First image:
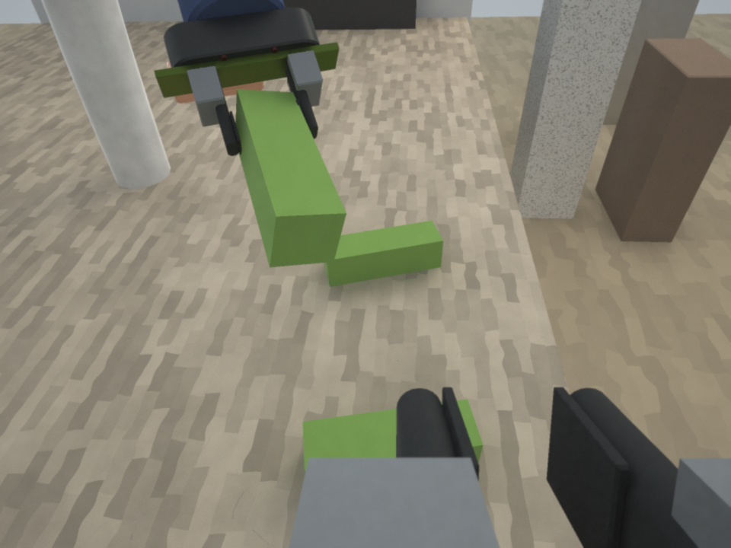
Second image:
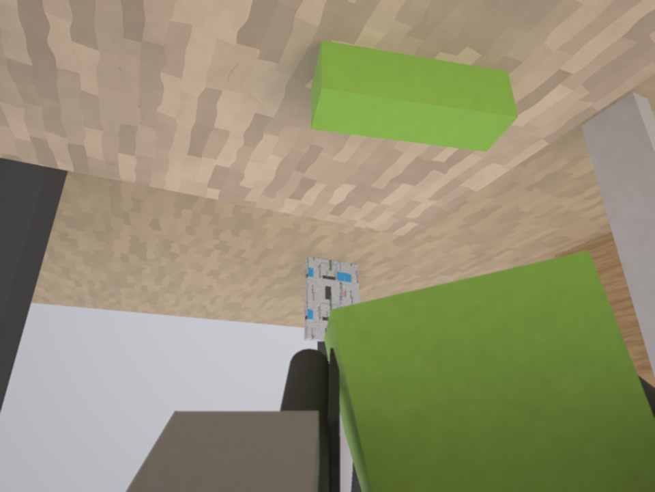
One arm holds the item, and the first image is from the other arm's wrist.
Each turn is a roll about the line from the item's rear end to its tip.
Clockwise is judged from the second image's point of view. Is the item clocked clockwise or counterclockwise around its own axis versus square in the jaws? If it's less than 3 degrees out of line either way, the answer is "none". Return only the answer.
counterclockwise
